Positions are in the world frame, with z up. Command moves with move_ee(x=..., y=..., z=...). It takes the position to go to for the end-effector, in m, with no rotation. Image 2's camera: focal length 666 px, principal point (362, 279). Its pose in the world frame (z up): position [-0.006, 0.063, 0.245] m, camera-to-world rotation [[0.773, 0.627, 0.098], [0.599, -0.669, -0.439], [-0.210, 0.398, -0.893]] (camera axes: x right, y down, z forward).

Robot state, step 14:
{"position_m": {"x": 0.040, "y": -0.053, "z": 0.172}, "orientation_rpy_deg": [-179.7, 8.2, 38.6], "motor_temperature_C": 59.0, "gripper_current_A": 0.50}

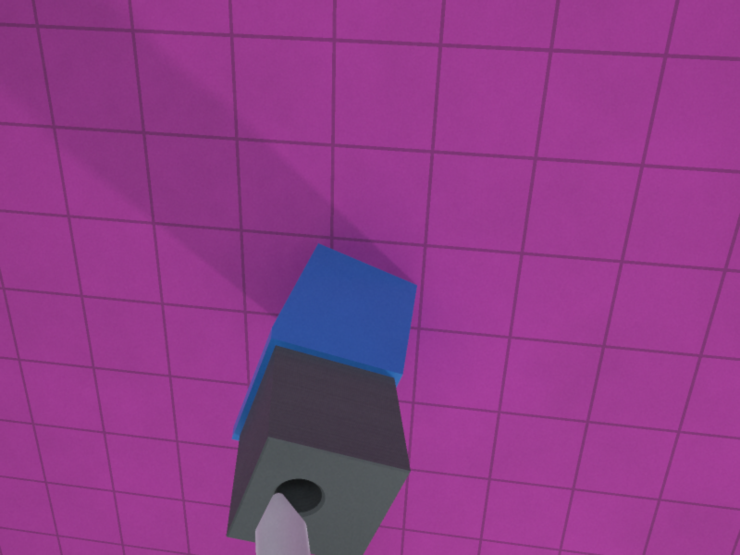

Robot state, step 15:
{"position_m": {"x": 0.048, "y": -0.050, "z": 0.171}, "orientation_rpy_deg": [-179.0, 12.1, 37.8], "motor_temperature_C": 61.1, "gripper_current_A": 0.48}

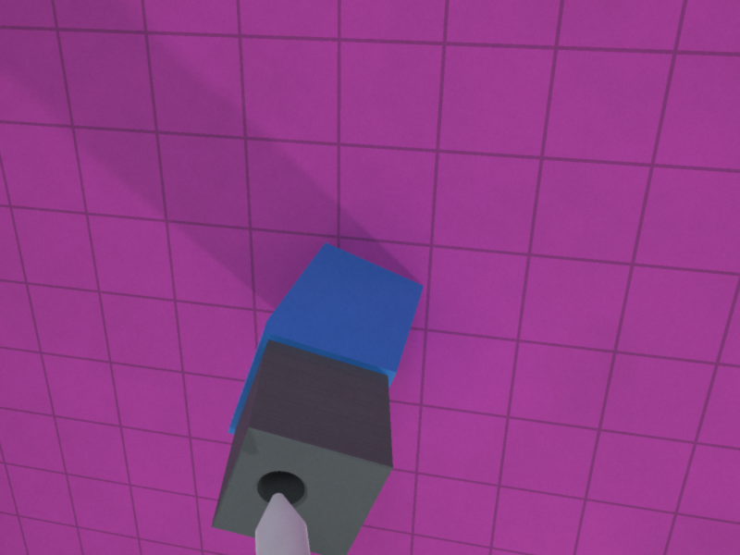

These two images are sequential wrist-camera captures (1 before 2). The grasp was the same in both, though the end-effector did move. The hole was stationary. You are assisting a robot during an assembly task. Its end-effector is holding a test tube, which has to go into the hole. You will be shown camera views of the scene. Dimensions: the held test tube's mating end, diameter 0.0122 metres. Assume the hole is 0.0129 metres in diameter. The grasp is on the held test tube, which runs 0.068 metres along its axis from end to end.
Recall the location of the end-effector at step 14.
{"x": 0.040, "y": -0.053, "z": 0.172}
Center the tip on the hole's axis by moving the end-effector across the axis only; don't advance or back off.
move_ee(x=0.052, y=-0.056, z=0.171)
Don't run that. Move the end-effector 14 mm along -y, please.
move_ee(x=0.048, y=-0.064, z=0.171)
